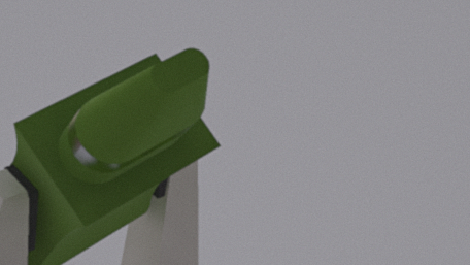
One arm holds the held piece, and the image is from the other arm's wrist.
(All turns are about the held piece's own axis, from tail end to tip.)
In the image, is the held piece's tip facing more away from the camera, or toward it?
Toward

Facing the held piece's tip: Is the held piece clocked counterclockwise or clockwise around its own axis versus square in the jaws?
Counterclockwise

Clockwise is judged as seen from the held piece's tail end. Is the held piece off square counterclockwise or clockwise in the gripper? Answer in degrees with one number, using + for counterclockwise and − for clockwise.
-8
